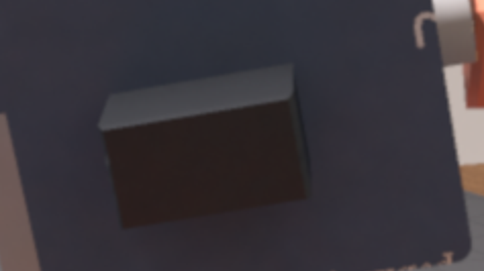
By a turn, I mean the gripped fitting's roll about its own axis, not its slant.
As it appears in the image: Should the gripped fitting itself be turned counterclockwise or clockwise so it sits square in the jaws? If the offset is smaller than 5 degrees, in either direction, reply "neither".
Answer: clockwise
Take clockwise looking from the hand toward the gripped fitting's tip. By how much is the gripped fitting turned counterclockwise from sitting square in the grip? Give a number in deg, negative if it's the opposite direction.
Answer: -11
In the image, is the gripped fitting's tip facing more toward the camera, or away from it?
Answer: toward
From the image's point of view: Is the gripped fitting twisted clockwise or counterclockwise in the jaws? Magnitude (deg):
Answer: 11 degrees counterclockwise
